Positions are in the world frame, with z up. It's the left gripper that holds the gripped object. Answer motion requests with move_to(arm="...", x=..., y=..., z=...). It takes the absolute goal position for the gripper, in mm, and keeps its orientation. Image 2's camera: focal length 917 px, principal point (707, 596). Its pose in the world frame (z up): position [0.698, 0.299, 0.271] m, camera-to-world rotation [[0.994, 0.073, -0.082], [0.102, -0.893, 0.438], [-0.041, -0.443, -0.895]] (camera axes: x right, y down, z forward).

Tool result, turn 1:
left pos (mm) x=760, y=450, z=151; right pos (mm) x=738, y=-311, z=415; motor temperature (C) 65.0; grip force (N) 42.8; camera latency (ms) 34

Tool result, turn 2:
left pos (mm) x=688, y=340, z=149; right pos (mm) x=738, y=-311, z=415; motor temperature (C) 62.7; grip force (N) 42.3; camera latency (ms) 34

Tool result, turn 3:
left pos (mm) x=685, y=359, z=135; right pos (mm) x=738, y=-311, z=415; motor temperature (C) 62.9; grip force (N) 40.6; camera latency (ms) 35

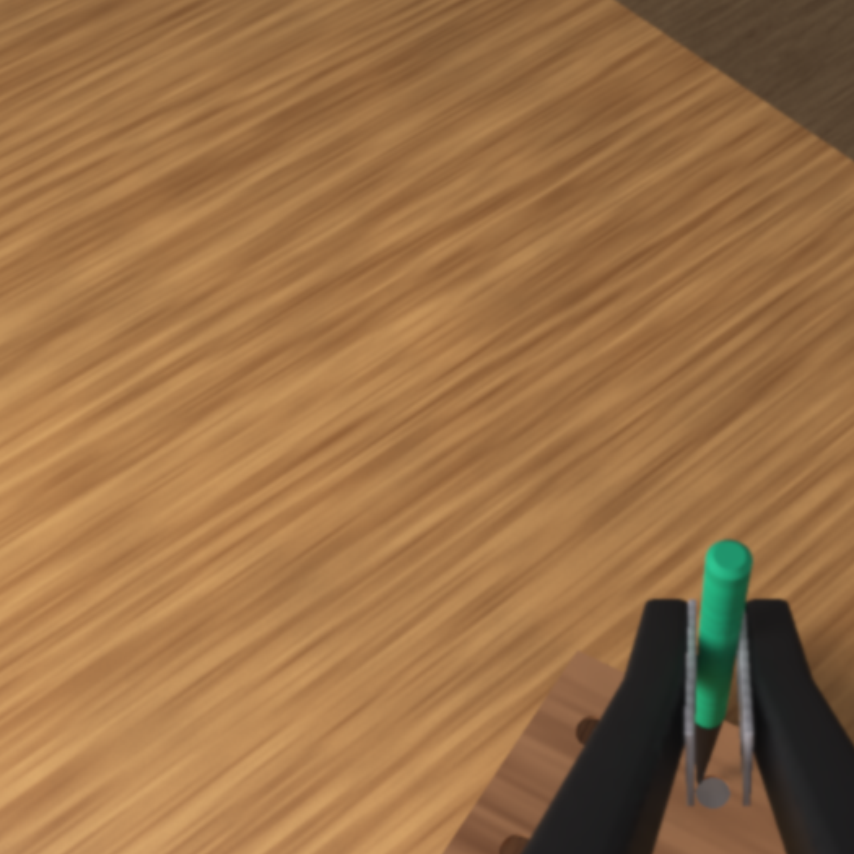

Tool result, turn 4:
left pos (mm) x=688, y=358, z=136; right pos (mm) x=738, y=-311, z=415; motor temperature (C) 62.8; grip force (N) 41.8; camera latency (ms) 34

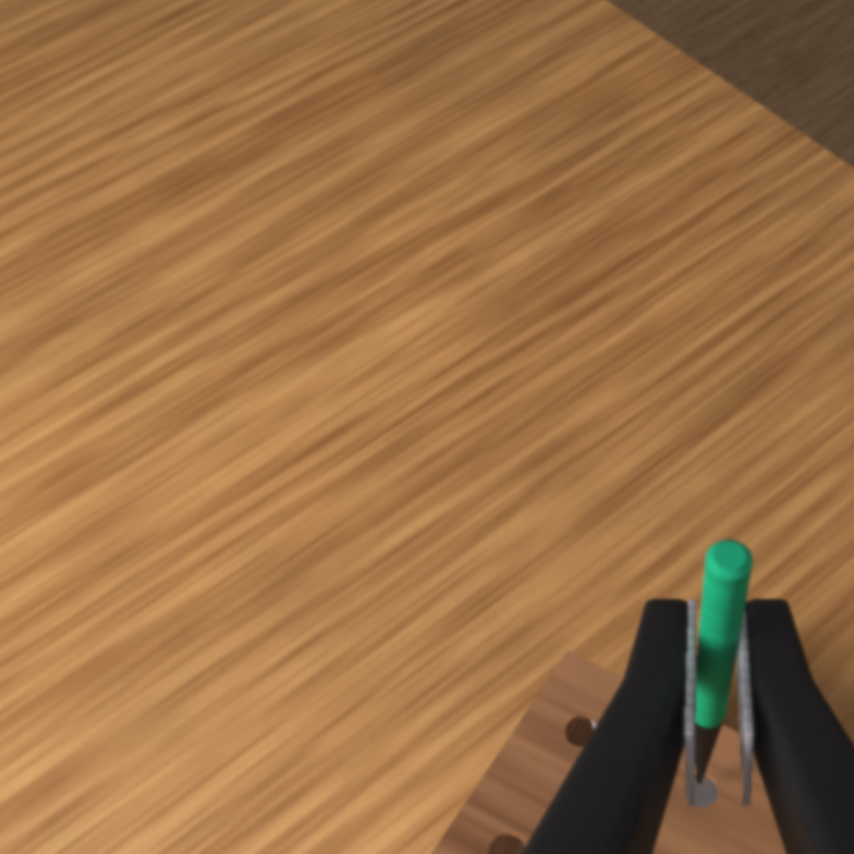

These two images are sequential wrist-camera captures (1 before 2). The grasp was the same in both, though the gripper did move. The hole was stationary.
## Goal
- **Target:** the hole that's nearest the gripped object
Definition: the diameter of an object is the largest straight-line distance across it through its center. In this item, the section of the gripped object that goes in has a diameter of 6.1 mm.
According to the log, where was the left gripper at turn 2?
x=688, y=340, z=149
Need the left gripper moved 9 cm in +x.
move_to(arm="left", x=778, y=358, z=136)
